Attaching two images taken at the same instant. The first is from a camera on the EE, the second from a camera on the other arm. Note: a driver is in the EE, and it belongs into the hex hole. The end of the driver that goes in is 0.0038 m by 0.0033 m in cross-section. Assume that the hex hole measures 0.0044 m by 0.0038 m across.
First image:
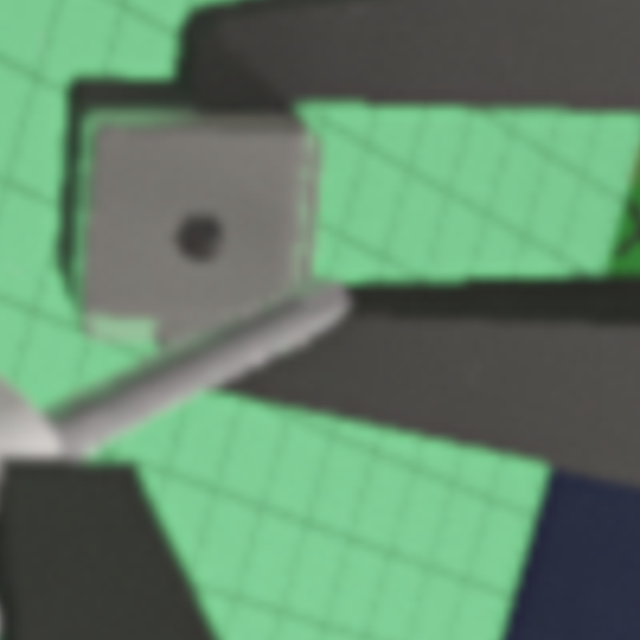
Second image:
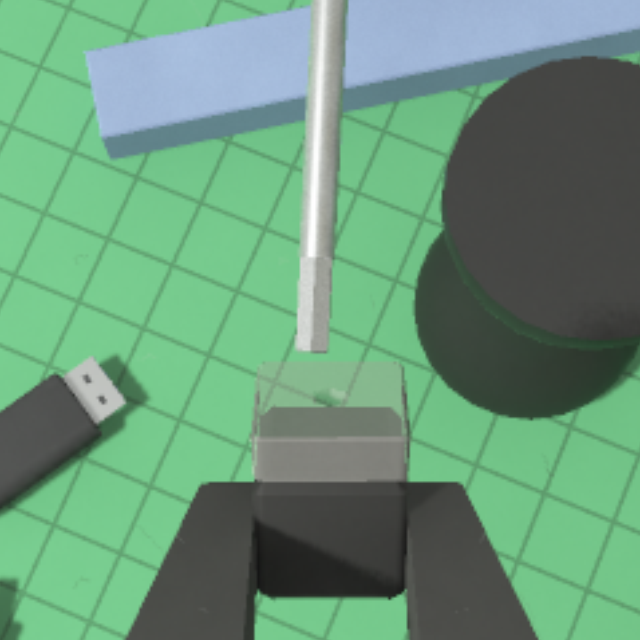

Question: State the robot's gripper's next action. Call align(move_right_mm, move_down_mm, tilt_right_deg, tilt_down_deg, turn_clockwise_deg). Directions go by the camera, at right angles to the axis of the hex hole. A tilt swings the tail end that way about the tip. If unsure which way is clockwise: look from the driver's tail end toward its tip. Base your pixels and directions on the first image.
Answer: align(-8.2, -2.2, 27, 4, -5)
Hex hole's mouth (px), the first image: [200, 237]
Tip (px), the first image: [326, 297]
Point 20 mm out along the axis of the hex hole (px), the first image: [237, 300]
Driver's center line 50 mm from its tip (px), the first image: [80, 421]
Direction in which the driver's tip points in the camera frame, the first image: [0.49, -0.16, 0.86]
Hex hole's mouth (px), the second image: [330, 397]
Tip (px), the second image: [312, 352]
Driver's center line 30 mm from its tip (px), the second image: [326, 65]
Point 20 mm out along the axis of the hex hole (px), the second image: [330, 236]
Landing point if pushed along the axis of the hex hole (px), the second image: [313, 434]
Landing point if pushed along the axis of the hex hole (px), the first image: [303, 265]
